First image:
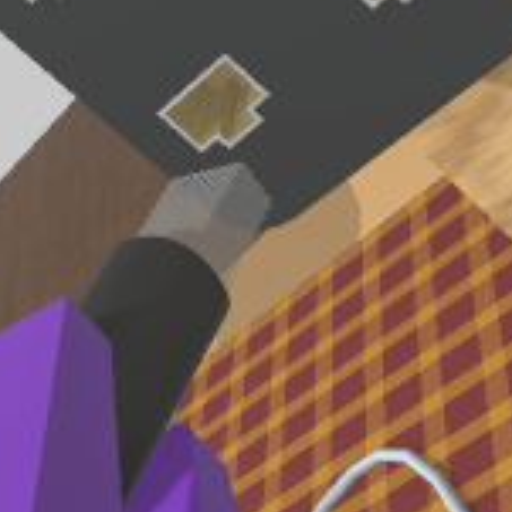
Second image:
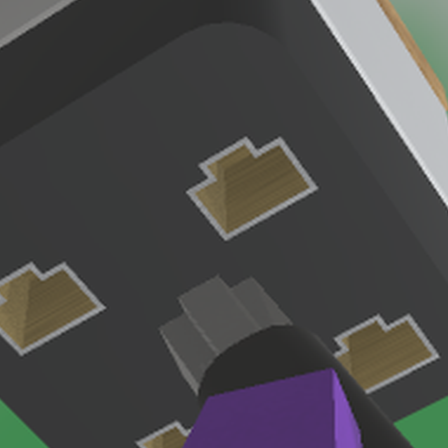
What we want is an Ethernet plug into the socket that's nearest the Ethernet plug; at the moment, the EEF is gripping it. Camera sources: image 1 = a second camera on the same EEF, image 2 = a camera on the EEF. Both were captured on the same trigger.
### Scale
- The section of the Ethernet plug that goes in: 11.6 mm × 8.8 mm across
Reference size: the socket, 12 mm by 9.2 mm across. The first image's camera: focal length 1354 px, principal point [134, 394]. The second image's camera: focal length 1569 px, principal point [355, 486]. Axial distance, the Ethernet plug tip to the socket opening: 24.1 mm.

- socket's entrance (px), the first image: [213, 104]
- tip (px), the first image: [222, 188]
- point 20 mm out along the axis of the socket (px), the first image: [192, 188]
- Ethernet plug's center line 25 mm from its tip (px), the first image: [133, 343]
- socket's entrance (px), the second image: [252, 190]
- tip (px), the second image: [216, 324]
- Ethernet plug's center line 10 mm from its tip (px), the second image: [248, 366]
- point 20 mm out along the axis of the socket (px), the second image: [258, 287]
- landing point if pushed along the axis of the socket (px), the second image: [212, 204]
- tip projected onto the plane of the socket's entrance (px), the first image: [244, 86]

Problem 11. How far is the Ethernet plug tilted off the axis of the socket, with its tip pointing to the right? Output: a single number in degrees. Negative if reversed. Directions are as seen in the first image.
14

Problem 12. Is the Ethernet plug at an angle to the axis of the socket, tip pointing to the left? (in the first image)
no

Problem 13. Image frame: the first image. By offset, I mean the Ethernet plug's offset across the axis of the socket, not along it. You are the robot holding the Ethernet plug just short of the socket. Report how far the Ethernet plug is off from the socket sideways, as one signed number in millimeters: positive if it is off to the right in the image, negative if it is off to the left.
+3.6 mm

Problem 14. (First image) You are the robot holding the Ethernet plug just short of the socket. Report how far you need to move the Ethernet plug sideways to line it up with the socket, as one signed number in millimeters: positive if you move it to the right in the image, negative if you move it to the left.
-3.6 mm

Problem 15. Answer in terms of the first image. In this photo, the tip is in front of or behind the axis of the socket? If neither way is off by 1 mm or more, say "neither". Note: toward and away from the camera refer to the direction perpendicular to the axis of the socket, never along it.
in front

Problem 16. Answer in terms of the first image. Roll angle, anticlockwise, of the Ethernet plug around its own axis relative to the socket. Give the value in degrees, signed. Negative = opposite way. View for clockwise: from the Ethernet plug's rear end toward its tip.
-13

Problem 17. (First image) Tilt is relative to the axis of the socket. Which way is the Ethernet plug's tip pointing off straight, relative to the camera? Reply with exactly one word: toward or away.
toward
